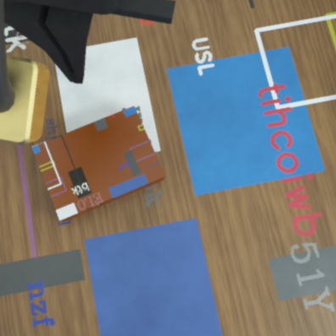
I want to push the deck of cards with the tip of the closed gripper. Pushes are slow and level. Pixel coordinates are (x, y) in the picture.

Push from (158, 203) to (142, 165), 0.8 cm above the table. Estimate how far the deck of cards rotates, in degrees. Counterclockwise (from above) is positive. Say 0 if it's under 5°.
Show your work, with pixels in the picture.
In the picture, it goes mostly up.
The center of mass is at (98, 163).
The push's line passes right of the center of mass.
Pushing up, right of the center of mass, turns it counterclockwise.
Answer: 18
